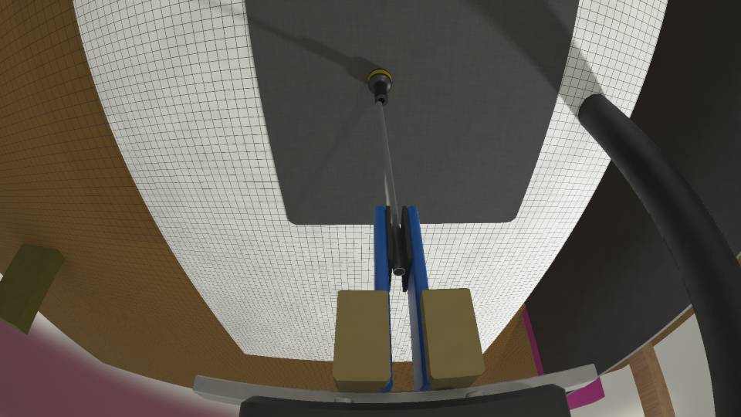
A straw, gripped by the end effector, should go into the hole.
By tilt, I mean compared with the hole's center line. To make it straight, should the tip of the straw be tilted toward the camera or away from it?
The tip should be tilted 4° toward the camera.

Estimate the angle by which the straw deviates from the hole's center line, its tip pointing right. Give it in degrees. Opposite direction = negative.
-1

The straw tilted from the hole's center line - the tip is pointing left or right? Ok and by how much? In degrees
Left, 1°

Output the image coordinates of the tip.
(378, 103)

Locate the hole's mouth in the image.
(381, 100)

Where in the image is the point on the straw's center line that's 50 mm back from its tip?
(382, 130)

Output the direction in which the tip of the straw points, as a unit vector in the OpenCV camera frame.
[-0.02, -0.63, 0.78]

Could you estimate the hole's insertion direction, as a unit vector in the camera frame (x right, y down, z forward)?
[0.00, -0.69, 0.73]

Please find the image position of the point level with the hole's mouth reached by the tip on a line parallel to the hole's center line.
(378, 102)

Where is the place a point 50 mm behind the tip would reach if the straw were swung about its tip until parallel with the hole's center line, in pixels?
(380, 134)
